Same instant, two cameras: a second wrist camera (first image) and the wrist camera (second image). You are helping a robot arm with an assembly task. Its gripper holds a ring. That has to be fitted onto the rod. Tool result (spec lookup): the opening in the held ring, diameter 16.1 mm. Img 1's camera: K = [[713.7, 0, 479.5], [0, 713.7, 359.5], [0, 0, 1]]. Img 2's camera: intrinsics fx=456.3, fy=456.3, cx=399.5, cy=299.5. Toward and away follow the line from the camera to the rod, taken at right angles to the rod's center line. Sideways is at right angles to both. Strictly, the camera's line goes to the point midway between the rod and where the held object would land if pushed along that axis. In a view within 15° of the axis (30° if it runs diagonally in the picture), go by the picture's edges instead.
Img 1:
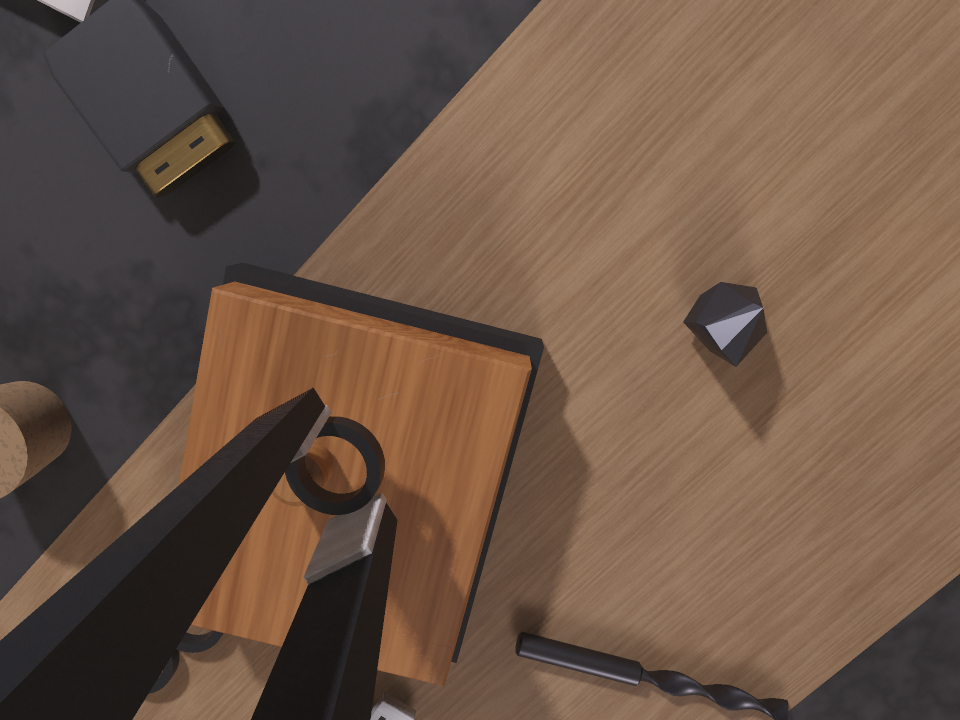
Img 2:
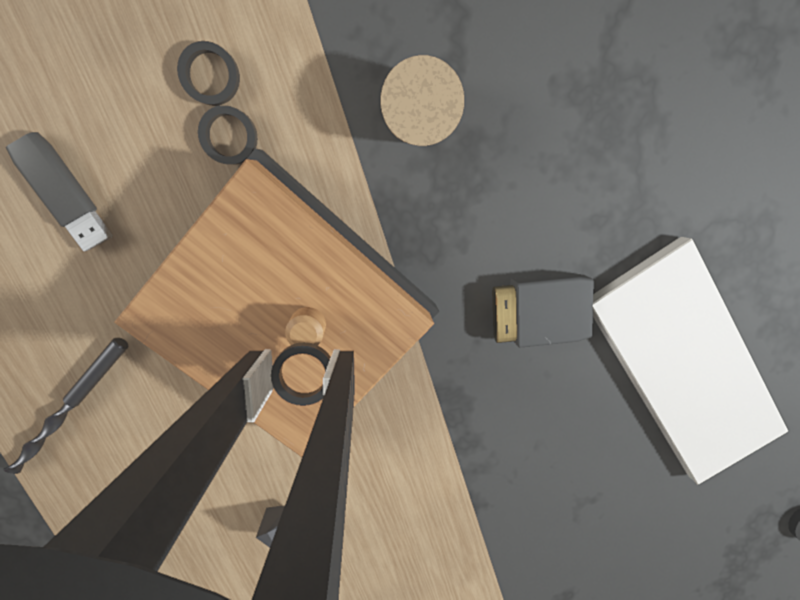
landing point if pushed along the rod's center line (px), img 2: [305, 369]
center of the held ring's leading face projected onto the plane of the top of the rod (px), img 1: [340, 458]
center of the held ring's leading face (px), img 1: [338, 461]
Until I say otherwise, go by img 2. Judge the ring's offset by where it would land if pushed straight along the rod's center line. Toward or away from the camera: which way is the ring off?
Away from the camera
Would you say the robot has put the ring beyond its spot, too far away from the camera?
Yes
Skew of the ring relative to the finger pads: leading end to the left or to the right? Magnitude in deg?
4° left
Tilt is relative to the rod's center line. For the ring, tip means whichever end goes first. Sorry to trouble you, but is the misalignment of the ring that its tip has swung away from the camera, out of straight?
Yes
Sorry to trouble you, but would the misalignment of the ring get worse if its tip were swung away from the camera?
Yes
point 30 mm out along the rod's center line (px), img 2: [289, 369]
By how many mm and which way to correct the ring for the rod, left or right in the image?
4.9 mm left
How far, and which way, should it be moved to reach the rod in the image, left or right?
4.9 mm left
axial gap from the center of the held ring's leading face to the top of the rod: 2.2 mm
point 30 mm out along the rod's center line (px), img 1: [248, 541]
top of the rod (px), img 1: [292, 482]
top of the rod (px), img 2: [303, 335]
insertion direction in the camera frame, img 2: [-0.06, -0.26, 0.96]
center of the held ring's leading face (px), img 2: [304, 371]
